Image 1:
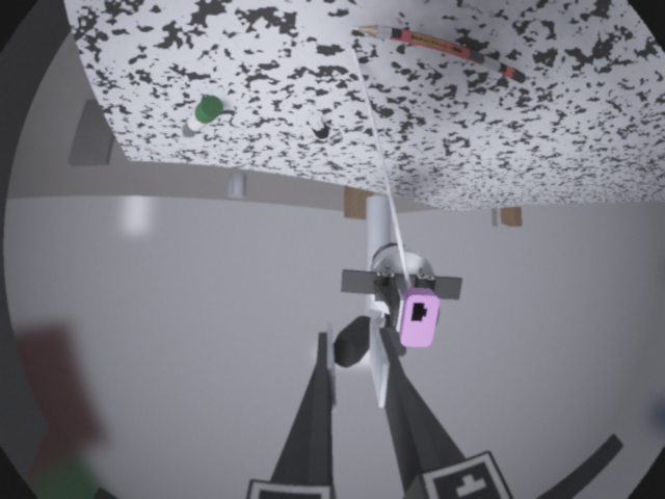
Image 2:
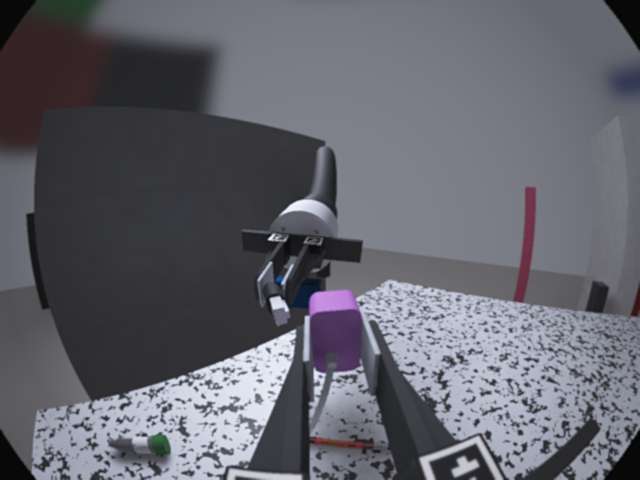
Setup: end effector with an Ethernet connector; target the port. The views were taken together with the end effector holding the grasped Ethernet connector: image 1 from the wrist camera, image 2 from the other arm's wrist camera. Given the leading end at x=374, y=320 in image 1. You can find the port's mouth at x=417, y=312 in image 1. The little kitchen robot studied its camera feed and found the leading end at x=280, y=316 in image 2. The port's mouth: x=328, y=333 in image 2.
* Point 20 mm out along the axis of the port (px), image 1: x=423, y=325
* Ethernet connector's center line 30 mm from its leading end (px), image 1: x=351, y=344
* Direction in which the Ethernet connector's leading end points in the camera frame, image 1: [0.47, -0.09, 0.88]
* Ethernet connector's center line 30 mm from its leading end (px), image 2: x=272, y=294
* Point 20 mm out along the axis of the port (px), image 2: x=326, y=313
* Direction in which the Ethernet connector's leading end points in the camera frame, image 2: [0.34, 0.22, -0.91]
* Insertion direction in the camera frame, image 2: [0.03, 0.24, -0.97]
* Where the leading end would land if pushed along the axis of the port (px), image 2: x=275, y=339
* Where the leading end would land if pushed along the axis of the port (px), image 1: x=375, y=306

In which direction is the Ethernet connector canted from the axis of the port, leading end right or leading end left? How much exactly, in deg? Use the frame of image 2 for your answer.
Right, 18 degrees

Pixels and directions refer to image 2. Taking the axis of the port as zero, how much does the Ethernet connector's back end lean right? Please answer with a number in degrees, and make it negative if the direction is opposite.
-18

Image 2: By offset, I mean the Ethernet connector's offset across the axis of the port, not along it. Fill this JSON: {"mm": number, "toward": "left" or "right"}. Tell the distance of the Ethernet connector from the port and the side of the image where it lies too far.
{"mm": 26.3, "toward": "left"}

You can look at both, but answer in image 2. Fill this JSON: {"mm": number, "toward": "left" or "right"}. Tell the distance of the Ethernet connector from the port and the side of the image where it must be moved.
{"mm": 26.3, "toward": "right"}

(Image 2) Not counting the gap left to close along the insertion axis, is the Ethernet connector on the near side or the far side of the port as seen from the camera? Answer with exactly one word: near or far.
far

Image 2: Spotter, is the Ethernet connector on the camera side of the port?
No

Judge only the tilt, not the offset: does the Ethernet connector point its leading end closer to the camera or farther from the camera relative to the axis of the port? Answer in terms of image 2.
Closer

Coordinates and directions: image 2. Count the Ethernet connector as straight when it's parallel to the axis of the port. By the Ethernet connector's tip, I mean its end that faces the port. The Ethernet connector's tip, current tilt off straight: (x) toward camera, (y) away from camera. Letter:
x
